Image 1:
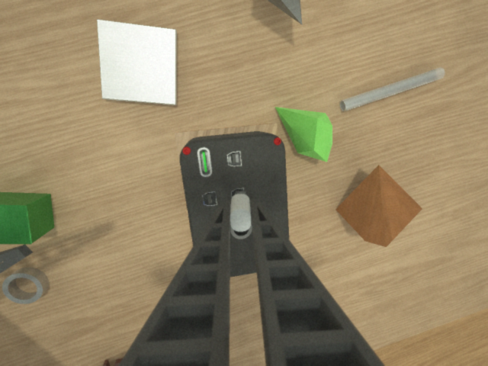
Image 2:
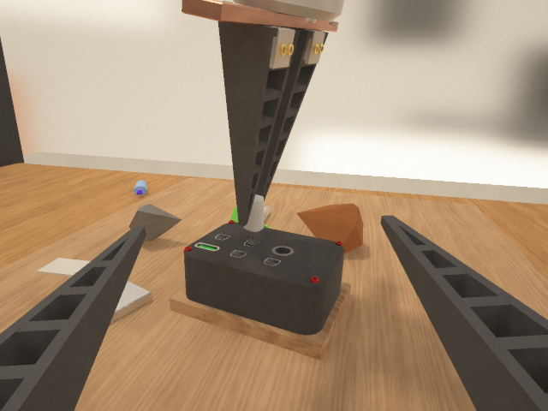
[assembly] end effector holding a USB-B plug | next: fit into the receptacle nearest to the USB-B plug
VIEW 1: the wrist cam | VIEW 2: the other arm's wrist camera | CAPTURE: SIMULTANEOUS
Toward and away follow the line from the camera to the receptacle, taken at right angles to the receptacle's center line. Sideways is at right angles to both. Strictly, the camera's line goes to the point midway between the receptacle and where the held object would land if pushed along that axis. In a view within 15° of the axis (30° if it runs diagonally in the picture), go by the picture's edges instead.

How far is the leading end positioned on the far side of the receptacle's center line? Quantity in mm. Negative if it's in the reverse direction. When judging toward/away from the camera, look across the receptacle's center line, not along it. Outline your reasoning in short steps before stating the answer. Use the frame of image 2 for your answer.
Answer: Image 2: leading end at (253, 242), receptacle at (251, 243)
Image 1: leading end at (240, 197), receptacle at (237, 195)
Let g be the gap along the axis, d the offset away from image 2's camera, and s the offset to the right in image 2
s ≈ 1.6 mm
In image 2 it looks 1.0 mm out along the axis: 0.91 g + 0.41 d = 1.0
In image 1 it looks 1.1 mm across the axis (right is positive): 0.98 d + 0.19 s = 1.1
Solving: g = 0.7 mm, d = 0.8 mm
Final answer: 0.8
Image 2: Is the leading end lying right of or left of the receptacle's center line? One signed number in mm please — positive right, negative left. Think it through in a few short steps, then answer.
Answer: Leading end at (253, 242), receptacle at (251, 243)
Gap along the axis ≈ 0.7 mm
Pushed straight in, it lands at (253, 243)
Its miss has a component of 2.3 px right
Scale that way ≈ 1.42 px/mm
Offset = 2.3 / 1.42 = 1.6 mm
Final answer: 1.6
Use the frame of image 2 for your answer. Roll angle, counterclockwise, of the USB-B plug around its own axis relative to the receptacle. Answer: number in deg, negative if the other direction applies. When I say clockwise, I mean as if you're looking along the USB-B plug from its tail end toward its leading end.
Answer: -3
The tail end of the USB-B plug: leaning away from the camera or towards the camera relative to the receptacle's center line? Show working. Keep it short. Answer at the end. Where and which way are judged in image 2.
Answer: Leading end at (253, 242)
30 mm back along its center line: (253, 204)
If it were straight, that would be at (254, 201)
The difference has a component of 1.9 px towards the camera
At about 0.46 px/mm, that's 1.9 / 0.46 = 4.1 mm
Its tail end leans asin(4.1 / 30) = 8° that way, so its leading end points away from the camera
Final answer: towards
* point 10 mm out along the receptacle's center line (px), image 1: (239, 200)
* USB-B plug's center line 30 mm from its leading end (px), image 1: (240, 216)
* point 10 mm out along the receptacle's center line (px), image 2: (251, 230)
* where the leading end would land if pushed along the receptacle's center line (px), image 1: (240, 196)
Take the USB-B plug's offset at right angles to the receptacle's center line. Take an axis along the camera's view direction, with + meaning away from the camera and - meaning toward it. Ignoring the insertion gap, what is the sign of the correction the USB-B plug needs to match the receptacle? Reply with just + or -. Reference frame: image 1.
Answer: -
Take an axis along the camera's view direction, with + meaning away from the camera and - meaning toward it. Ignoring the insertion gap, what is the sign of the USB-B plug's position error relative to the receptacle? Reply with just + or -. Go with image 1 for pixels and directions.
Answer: +
